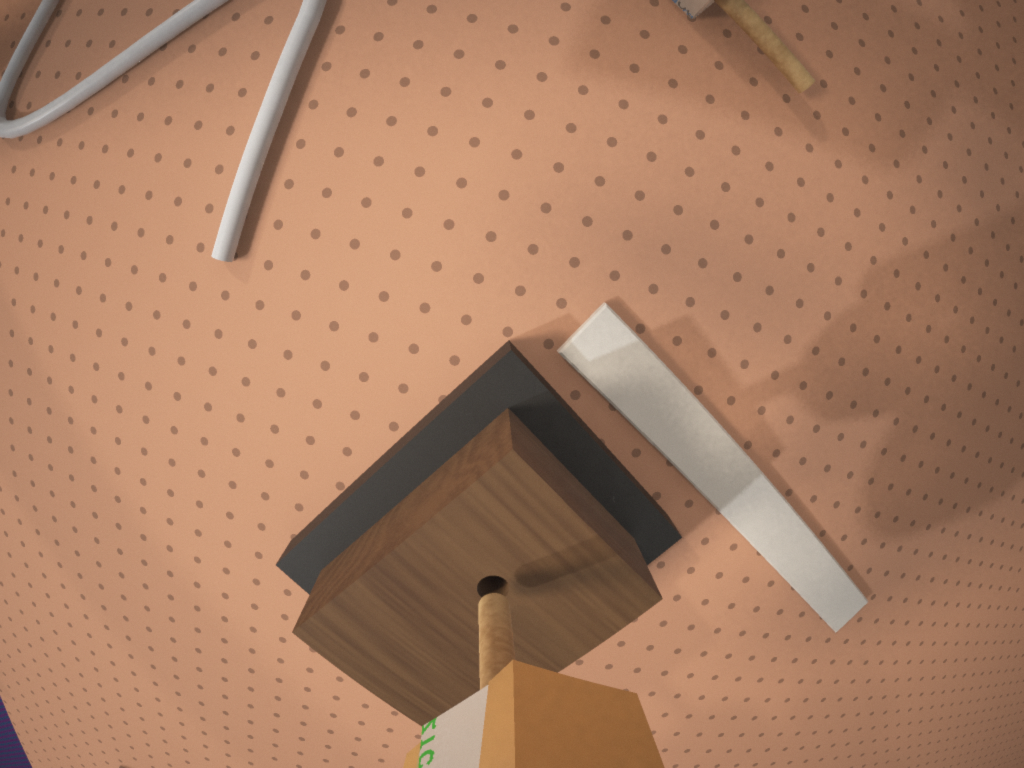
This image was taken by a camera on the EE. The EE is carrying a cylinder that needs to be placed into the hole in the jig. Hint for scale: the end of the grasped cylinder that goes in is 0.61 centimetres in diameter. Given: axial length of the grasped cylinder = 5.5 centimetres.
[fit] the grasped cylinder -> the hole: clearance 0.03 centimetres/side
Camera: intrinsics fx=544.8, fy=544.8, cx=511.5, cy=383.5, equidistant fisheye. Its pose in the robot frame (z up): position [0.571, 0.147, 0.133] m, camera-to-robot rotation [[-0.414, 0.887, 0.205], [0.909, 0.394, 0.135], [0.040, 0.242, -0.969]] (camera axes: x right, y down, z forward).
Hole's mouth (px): (493, 588)
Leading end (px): (494, 605)
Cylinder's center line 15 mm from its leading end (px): (497, 653)
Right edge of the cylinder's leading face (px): (509, 605)
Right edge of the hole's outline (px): (509, 588)
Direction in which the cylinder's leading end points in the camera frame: [-0.06, -0.19, 0.98]
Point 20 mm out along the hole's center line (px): (494, 653)
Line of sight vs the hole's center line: 36 deg
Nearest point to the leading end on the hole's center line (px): (493, 606)
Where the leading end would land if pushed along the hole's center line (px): (493, 587)
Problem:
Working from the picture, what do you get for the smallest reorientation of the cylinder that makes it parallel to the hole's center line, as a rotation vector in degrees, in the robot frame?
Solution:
[0, 3, 0]
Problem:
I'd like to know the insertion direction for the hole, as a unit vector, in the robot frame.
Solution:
[0.00, 0.00, -1.00]
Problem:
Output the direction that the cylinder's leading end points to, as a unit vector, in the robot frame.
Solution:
[0.06, 0.00, -1.00]
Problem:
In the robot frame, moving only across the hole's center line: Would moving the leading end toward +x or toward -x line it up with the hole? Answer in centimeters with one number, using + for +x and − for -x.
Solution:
0.03
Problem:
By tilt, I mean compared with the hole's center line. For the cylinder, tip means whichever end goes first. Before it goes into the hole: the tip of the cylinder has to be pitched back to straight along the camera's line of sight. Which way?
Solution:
Toward the lens
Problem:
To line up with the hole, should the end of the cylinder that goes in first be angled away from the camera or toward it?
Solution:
toward
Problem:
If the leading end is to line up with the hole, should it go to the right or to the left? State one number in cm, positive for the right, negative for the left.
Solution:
-0.01
